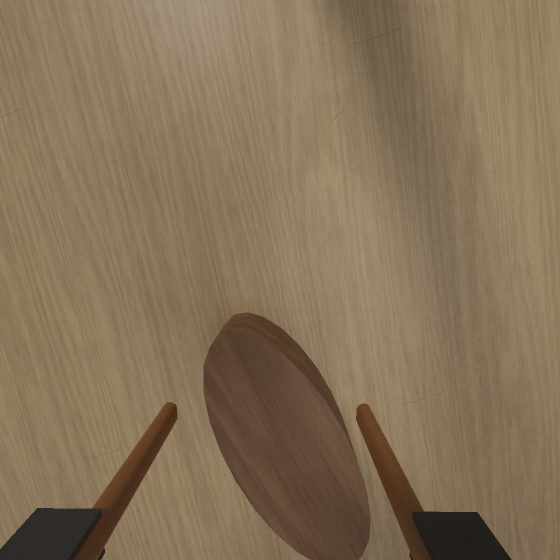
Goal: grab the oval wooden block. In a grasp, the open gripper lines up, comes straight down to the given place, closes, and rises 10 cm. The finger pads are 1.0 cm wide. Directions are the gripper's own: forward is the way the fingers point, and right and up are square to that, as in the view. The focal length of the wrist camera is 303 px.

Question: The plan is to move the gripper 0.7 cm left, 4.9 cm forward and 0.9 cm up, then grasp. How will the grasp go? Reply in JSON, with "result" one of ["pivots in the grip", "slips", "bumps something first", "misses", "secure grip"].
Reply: {"result": "slips"}

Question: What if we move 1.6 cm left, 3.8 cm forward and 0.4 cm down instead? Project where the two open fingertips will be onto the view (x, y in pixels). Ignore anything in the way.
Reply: (172, 378) and (308, 379)

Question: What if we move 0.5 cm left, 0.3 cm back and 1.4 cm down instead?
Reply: (164, 447) and (343, 448)

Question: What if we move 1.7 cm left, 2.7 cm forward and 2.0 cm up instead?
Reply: (160, 342) and (310, 344)

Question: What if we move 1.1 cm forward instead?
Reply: (186, 397) and (349, 399)

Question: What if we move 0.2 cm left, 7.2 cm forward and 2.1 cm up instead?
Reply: (211, 317) and (326, 318)

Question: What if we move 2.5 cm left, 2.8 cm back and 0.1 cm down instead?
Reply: (73, 461) and (300, 463)

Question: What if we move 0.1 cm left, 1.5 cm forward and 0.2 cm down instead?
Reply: (185, 397) and (345, 398)

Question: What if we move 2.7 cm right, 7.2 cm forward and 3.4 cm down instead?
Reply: (256, 398) and (367, 399)
